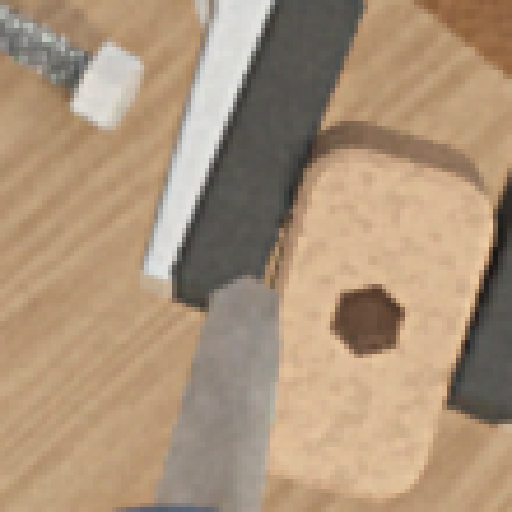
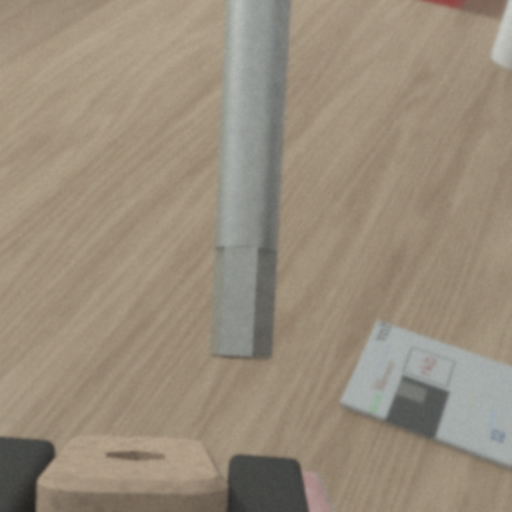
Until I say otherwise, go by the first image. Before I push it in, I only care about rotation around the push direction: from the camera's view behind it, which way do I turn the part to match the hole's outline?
Clockwise

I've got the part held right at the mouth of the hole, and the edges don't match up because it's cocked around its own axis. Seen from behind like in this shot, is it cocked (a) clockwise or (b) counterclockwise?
b

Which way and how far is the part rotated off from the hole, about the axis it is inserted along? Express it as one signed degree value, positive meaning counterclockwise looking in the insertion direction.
+13°

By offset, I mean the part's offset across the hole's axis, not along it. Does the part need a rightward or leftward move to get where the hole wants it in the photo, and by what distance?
Rightward, 8.9 mm

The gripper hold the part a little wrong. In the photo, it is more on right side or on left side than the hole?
Left side

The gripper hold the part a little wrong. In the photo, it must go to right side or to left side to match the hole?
Right side

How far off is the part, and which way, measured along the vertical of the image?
2.6 mm toward the top

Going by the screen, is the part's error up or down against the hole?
The error is up on the screen.
